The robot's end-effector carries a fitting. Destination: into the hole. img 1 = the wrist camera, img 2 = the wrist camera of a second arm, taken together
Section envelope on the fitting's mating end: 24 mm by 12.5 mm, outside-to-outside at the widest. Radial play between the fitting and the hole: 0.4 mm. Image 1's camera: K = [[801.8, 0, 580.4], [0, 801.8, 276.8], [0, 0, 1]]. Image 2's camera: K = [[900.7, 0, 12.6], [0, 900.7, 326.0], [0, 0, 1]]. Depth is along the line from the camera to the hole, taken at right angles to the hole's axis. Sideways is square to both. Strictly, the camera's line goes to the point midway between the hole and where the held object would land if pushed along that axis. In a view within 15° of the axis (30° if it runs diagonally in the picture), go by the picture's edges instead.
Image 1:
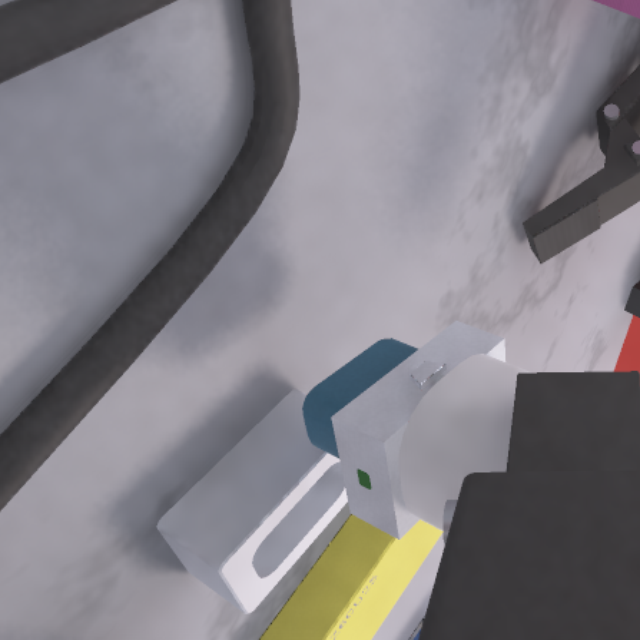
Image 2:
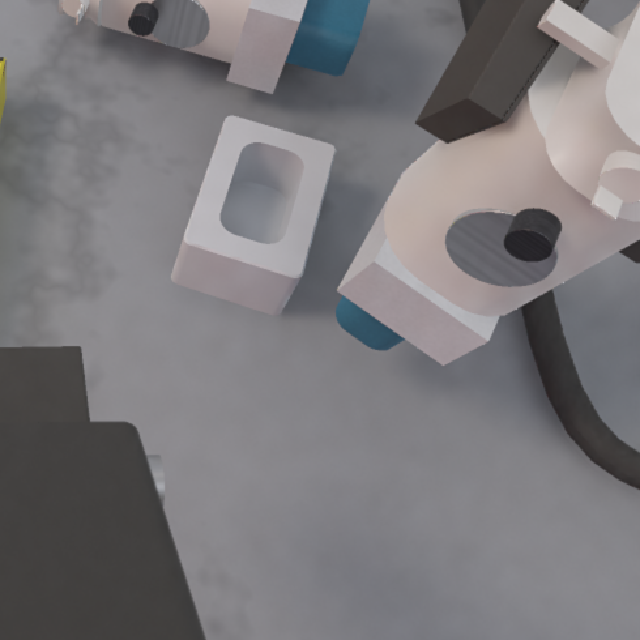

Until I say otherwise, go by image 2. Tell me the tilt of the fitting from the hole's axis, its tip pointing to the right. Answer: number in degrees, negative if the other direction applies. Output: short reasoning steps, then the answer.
Tip at x=379, y=295
50 mm back along its center line: x=587, y=145
If it were straight, that would be at x=511, y=116
The difference has a component of 83.3 px to the right
At about 7.71 px/mm, that's 83.3 / 7.71 = 10.8 mm
Its tail end leans asin(10.8 / 50) = 12° that way, so its tip points to the left
=> -12

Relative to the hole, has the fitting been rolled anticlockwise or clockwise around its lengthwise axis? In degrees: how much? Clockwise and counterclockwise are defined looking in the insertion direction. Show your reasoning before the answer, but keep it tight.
Across its tip, its midline runs from x=352, y=277 to x=405, y=313
Matched to the hole, that would run from x=350, y=282 to x=407, y=308
So it's rolled about 13° clockwise
=> Clockwise, 13 degrees

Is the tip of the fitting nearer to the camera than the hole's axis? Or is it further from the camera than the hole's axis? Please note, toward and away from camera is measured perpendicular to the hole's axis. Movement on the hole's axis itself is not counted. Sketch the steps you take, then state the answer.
Image 2: tip at x=379, y=295, hole at x=262, y=191
Image 1: tip at x=351, y=388, hole at x=302, y=518
Let g be the gap along the axis, d the offset away from image 2's camera, and s the offset to the right in image 2
s ≈ 29.0 mm
In image 2 it looks -10.4 mm out along the axis: 0.64 g + 0.77 d - 0.09 s = -10.4
In image 1 it looks -6.9 mm out along the axis: 0.91 g - 0.17 d - 0.37 s = -6.9
Solving: g = 2.0 mm, d = -11.8 mm
=> Nearer

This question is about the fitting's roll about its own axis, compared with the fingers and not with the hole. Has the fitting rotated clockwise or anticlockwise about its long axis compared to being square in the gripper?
Clockwise

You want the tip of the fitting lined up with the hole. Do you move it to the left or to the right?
Left
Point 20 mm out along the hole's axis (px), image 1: x=382, y=572
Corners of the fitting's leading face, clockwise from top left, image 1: x=299, y=397, x=390, y=332, x=397, y=380, x=310, y=449
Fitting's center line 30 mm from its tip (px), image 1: x=482, y=447
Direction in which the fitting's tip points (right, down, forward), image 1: [-0.86, -0.27, 0.43]
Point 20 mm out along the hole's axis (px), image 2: x=290, y=126
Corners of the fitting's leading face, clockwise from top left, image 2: x=375, y=236, x=426, y=272, x=383, y=357, x=329, y=319
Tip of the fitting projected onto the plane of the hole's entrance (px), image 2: x=375, y=300
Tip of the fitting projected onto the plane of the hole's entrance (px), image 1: x=344, y=384
